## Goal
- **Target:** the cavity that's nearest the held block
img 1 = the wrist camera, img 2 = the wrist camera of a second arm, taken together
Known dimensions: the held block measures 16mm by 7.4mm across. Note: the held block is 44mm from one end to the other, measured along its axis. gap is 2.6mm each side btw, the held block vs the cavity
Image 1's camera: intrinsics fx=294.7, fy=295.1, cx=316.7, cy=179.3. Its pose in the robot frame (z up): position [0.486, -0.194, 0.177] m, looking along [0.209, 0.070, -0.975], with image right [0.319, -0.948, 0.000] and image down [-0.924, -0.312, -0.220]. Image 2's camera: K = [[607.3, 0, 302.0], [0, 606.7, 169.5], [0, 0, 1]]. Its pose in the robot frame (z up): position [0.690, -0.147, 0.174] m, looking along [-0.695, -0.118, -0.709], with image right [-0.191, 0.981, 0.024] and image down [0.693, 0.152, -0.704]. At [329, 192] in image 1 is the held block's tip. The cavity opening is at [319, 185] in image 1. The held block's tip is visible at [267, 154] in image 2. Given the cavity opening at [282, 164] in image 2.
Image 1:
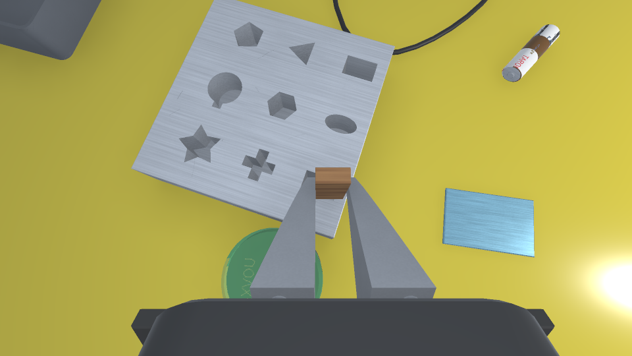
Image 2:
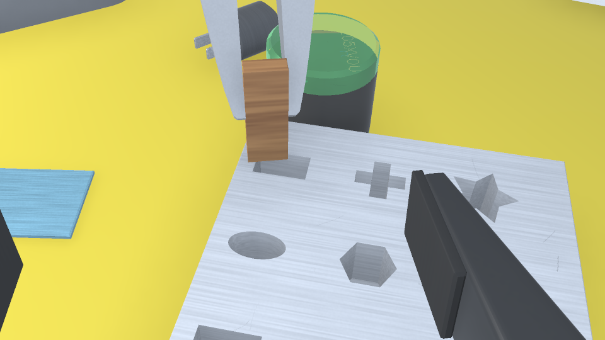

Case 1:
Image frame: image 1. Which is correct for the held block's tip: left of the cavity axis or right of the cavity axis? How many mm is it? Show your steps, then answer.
Tip at [329, 192], cavity at [319, 185]
Gap along the axis ≈ 1.2 mm
Pushed straight in, it lands at [329, 193]
Its miss has a component of 9.1 px right
Scale that way ≈ 1.67 px/mm
Offset = 9.1 / 1.67 = 5.4 mm
So: Right, 5.4 mm
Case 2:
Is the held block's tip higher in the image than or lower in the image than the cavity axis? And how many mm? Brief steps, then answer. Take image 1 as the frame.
Tip at [329, 192], cavity at [319, 185]
Gap along the axis ≈ 1.2 mm
Pushed straight in, it lands at [329, 193]
Its miss has a component of 8.1 px down in the image
Scale that way ≈ 1.64 px/mm
Offset = 8.1 / 1.64 = 4.9 mm
So: Lower, 4.9 mm
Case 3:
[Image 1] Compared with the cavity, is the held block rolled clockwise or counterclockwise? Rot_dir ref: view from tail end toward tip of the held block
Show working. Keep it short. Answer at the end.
Across its tip, its midline runs from [315, 192] to [342, 192]
Matched to the cavity, that would run from [316, 188] to [342, 197]
So it's rolled about 19° counterclockwise
So: Counterclockwise
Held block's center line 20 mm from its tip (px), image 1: [330, 186]
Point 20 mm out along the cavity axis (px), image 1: [320, 177]
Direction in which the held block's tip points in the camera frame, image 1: [0.00, 0.22, 0.98]
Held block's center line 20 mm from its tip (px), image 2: [266, 116]
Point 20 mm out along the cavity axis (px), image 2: [282, 126]
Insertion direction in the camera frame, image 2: [-0.02, 0.70, 0.71]
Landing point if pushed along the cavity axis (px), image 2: [267, 157]
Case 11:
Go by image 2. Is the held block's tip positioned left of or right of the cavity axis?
Left
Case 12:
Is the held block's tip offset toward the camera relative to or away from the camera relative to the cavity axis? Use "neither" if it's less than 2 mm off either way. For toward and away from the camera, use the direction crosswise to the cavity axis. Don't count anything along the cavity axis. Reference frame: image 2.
Away
